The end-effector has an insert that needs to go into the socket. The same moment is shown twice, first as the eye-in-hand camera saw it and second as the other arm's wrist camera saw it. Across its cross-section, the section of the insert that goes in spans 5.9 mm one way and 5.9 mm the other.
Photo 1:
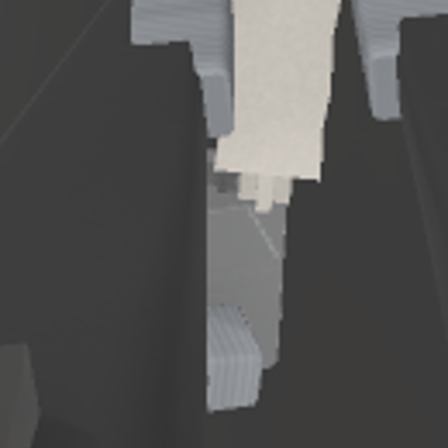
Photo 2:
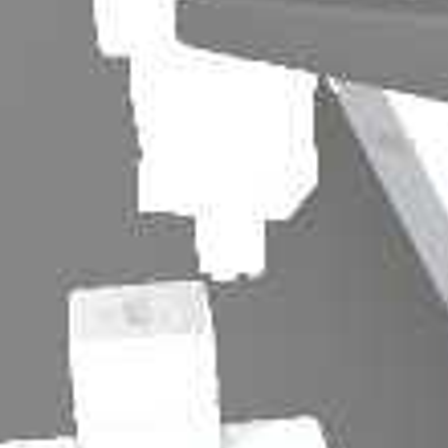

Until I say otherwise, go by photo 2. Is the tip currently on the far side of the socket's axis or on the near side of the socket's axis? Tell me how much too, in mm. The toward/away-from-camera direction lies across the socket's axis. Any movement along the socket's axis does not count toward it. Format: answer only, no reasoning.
2.5 mm to the far side
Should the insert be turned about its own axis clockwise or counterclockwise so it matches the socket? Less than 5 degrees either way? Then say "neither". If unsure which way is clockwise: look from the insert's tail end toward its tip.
Counterclockwise
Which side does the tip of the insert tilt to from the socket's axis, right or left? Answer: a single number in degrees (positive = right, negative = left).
-2
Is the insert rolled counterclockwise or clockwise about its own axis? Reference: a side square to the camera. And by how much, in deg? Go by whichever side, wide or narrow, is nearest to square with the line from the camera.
Unclear from this view: somewhere between 43 degrees clockwise and 13 degrees clockwise. I'd look again from closer, or from another side.
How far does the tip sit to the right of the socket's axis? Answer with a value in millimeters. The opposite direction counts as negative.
8.9
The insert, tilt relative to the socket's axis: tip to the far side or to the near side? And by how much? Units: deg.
2 degrees to the near side
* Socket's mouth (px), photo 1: (220, 176)
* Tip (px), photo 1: (263, 197)
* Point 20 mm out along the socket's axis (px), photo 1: (227, 24)
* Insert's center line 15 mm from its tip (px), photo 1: (275, 80)
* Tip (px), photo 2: (232, 269)
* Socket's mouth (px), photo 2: (138, 310)
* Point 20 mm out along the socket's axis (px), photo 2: (121, 101)
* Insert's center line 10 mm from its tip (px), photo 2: (229, 165)
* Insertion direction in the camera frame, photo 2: [0.08, 0.92, 0.39]
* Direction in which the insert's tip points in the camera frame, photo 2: [0.05, 0.93, 0.36]
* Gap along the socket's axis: 2.4 mm
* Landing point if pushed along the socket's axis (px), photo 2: (233, 293)
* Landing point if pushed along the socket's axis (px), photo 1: (262, 215)
